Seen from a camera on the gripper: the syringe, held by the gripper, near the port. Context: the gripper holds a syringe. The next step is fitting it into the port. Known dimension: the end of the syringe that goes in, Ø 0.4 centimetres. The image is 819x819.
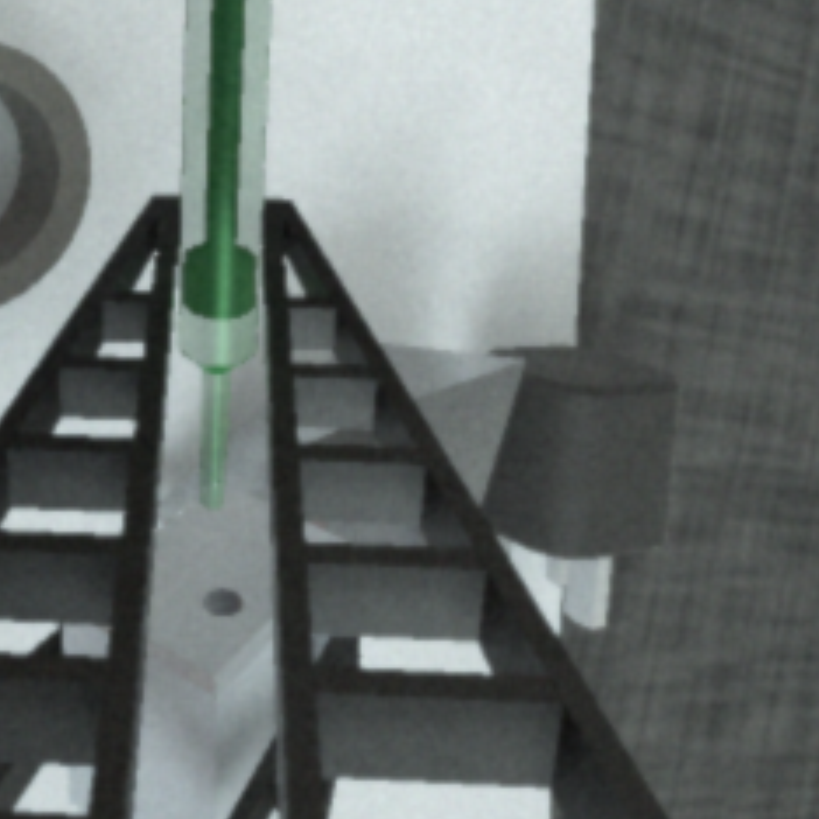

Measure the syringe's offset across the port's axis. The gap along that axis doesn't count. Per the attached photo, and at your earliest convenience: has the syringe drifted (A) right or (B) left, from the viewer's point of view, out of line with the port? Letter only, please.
B
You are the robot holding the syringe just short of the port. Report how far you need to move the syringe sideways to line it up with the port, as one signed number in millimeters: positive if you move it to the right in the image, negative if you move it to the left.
+1.5 mm
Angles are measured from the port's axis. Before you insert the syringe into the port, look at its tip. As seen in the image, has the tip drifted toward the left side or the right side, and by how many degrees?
The left side, 1.6 degrees
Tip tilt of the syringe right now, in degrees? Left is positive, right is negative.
+1.6°
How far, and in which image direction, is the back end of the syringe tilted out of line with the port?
1.6° to the right
